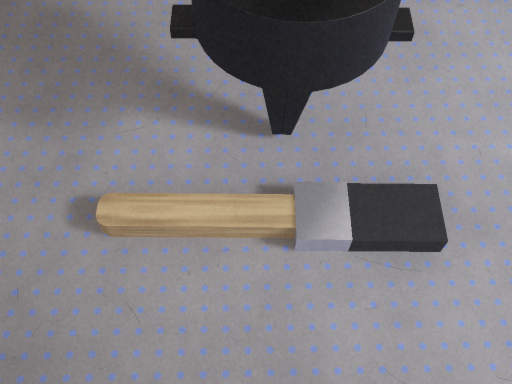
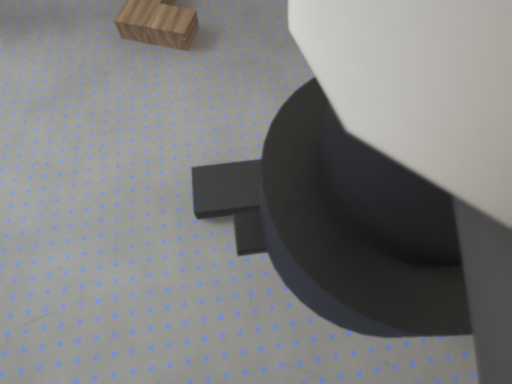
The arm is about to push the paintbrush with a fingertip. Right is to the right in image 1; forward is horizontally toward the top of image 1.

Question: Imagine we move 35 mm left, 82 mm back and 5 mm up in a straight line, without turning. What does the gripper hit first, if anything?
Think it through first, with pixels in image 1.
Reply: Path of the gripper's tip: (281, 128) to (210, 265)
Height above the table: 5 mm to 10 mm
After 44 mm, a finger hits the paintbrush at (249, 195).
Answer: The paintbrush
